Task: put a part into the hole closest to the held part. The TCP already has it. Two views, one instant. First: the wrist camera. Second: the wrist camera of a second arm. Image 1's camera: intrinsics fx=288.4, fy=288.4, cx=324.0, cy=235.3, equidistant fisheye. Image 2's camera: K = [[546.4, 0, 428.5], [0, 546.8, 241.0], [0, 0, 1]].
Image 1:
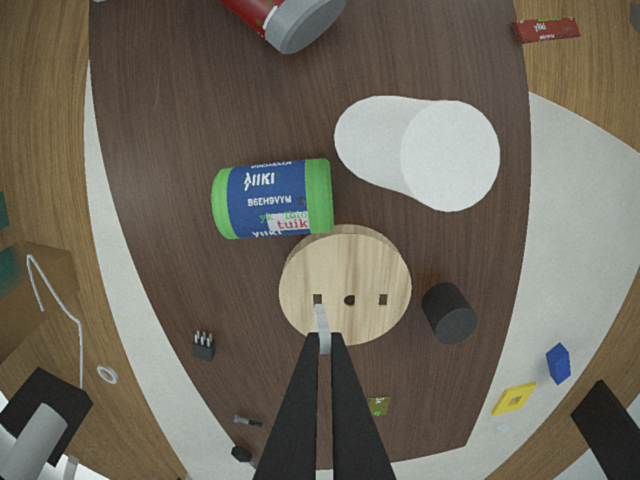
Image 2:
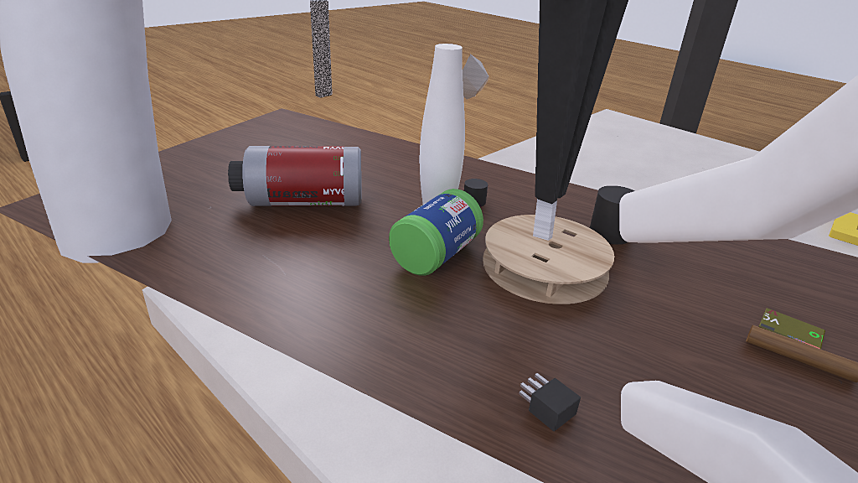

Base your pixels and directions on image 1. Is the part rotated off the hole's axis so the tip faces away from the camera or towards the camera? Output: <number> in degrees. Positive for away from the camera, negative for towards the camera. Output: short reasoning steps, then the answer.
If it were straight, the part would be seen about 36° from end-on
It's seen about 31° from end-on
Its rear end leans 36 - 31 = 5° towards the camera, so its tip points away from the camera
Answer: 5

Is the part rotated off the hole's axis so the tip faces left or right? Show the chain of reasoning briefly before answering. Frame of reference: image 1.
Tip at (319, 311)
30 mm back along its center line: (325, 343)
If it were straight, that would be at (318, 347)
The difference has a component of 6.5 px right
At about 2.09 px/mm, that's 6.5 / 2.09 = 3.1 mm
Its rear end leans asin(3.1 / 30) = 6° that way, so its tip points left
Answer: left
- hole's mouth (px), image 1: (317, 301)
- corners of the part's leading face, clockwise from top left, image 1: (314, 304), (323, 303), (324, 319), (314, 319)
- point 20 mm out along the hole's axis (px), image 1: (316, 321)
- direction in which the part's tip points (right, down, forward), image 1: [-0.11, -0.26, 0.96]
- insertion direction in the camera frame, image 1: [0.00, -0.36, 0.93]
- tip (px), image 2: (542, 237)
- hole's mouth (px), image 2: (540, 257)
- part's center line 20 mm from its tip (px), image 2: (546, 205)
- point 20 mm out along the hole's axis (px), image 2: (545, 229)
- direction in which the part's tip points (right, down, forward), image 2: [-0.04, 0.92, 0.39]
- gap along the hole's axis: 13.6 mm
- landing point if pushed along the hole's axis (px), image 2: (539, 255)
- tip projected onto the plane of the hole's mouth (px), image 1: (319, 298)

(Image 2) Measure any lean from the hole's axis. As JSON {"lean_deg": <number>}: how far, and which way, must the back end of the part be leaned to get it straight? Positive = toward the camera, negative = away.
{"lean_deg": 8}

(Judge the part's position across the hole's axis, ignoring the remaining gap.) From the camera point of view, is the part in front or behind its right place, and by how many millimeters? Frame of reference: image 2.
Behind, 1.8 mm

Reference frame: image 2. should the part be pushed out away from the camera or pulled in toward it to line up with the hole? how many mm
pulled in toward the camera, 1.8 mm
